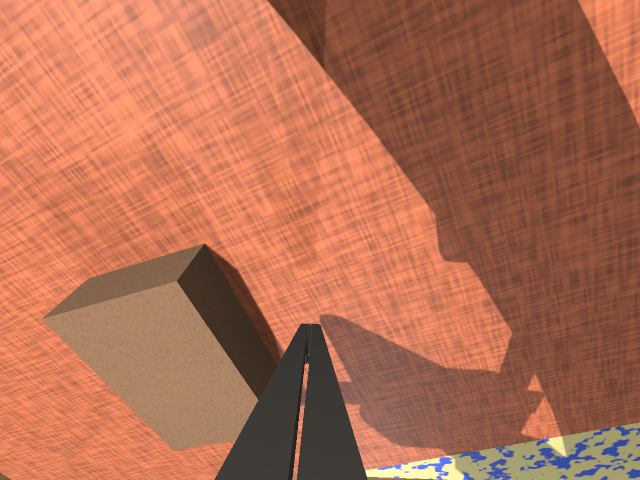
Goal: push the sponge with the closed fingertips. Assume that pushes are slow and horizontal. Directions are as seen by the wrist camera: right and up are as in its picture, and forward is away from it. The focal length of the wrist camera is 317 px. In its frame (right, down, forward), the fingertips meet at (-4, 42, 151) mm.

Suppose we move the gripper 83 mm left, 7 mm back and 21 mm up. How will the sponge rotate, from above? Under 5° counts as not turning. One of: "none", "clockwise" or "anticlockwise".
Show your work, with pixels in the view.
The push goes from (310, 327) to (128, 285).
In the view, it goes mostly left.
The center of mass is at (187, 357).
The push's line passes above the center of mass.
Pushing left, above the center of mass, turns it counterclockwise.
Answer: anticlockwise

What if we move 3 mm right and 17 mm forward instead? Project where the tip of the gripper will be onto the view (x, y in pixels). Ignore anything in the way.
(317, 318)

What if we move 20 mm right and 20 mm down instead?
(351, 369)

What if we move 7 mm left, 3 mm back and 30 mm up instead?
(295, 265)
